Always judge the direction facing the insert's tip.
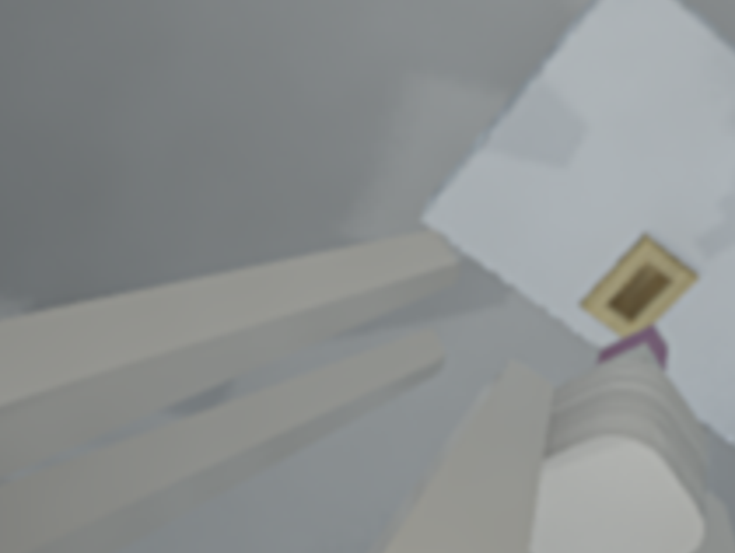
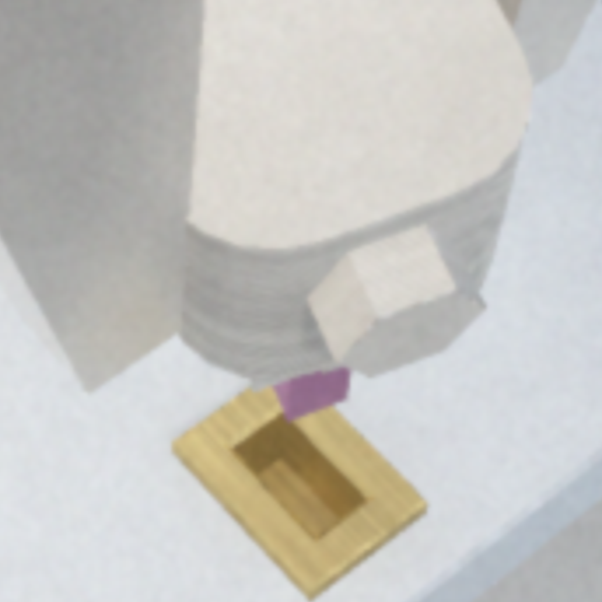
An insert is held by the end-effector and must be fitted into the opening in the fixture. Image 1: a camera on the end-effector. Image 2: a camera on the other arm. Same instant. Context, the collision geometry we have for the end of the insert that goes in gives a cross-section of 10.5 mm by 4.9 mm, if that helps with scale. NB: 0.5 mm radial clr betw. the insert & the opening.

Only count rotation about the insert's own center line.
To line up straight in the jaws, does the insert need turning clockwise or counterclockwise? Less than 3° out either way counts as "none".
Clockwise
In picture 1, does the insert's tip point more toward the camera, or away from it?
Away
